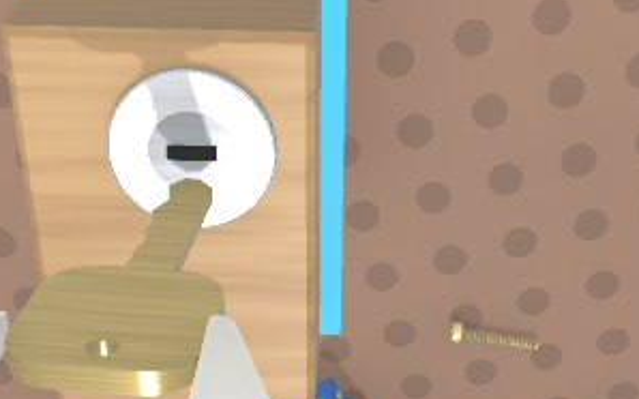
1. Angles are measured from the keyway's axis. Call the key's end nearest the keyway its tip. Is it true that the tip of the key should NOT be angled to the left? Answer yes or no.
no
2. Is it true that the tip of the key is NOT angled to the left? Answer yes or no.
yes
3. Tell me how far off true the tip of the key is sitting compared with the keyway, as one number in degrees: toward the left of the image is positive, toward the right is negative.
-5°
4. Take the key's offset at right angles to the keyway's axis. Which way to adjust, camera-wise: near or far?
Near.
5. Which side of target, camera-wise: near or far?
Far.
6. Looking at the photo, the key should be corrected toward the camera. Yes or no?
Yes
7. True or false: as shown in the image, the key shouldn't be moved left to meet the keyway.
False
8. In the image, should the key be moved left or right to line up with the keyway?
Left
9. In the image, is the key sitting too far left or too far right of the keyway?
Right
